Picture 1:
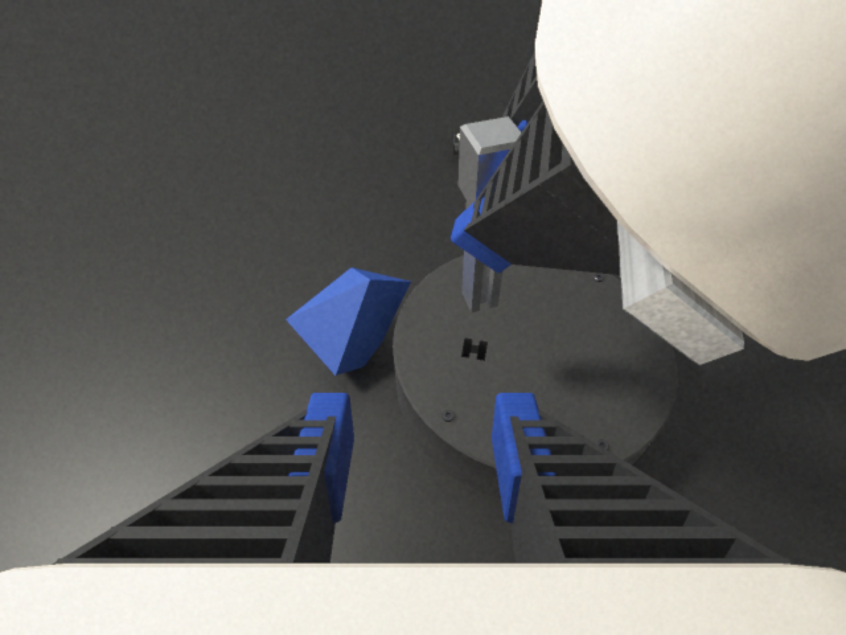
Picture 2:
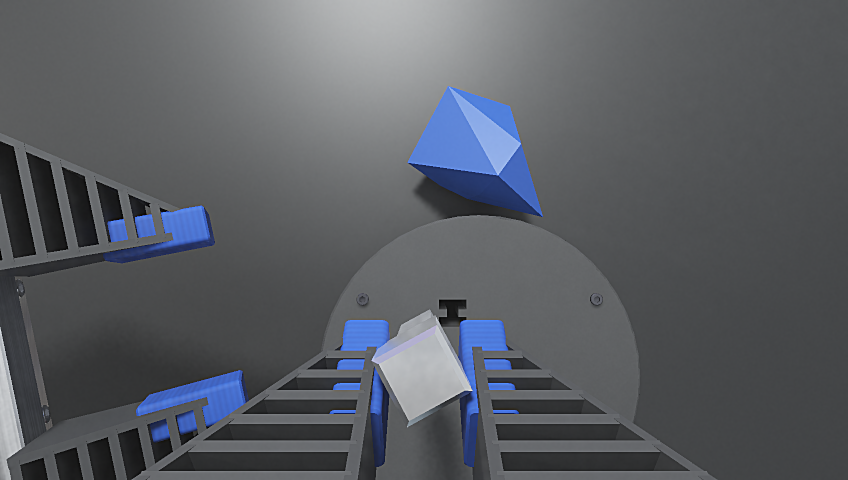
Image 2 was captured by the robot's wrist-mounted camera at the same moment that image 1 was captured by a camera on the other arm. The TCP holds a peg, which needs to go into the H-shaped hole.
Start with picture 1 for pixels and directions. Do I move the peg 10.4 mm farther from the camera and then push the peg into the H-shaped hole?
Not yet. Turn the peg 28 deg clockwise, as seen from its back end. Then make that move, and push it straight in.

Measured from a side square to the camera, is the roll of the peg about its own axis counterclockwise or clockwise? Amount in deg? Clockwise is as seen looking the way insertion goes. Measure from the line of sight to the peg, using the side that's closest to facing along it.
Counterclockwise, 24 deg

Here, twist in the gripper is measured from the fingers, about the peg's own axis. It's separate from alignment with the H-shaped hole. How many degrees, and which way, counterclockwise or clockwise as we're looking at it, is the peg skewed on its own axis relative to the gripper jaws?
28 degrees counterclockwise
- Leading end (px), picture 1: [479, 300]
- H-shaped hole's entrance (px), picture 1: [474, 349]
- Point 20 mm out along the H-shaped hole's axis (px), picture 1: [478, 318]
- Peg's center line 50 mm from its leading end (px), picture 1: [492, 164]
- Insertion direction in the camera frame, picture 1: [0.01, 0.63, 0.78]
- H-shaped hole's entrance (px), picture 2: [452, 313]
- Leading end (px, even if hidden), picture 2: [423, 331]
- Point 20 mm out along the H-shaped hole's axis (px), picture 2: [456, 320]
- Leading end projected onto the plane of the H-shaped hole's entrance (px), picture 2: [423, 313]
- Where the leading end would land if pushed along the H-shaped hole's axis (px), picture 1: [470, 370]
